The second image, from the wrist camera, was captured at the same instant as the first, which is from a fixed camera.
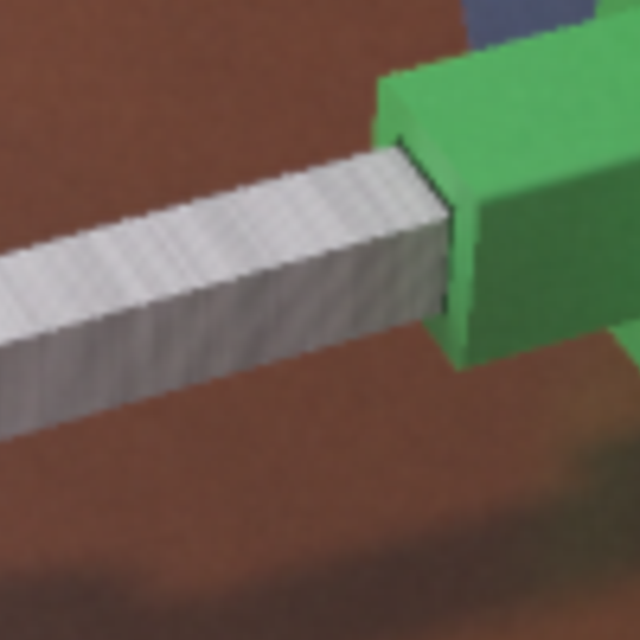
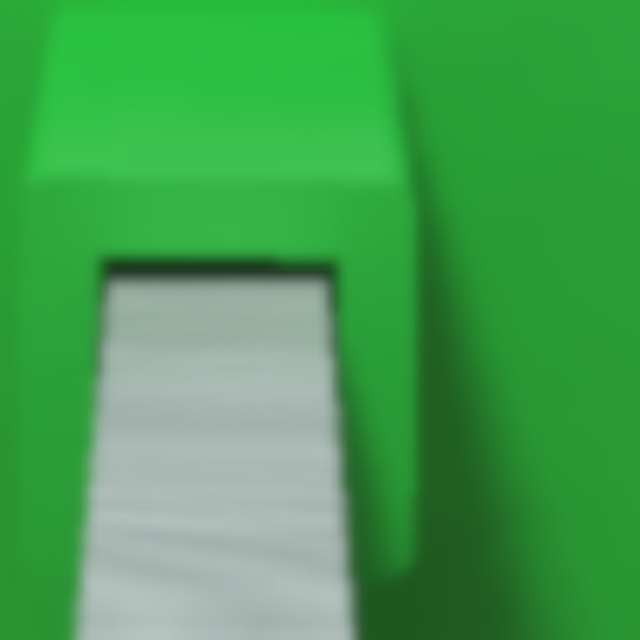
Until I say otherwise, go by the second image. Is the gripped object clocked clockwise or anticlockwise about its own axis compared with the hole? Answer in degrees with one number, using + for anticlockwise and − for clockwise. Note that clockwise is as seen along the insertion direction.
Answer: 0
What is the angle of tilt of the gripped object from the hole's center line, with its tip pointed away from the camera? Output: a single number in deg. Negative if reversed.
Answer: 0
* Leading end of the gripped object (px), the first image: (418, 229)
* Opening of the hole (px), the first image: (421, 224)
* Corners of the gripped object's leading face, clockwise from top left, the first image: (395, 146), (449, 216), (441, 313), (388, 242)
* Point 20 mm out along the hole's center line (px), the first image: (216, 281)
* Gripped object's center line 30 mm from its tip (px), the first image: (110, 317)
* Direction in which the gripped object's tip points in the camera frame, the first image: [0.93, -0.30, 0.22]
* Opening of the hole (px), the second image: (217, 377)
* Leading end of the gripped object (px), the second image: (216, 389)
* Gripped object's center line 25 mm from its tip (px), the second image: (214, 605)
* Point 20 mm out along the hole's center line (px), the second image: (216, 540)
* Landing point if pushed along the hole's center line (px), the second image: (216, 388)
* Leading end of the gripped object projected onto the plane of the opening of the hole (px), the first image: (420, 229)
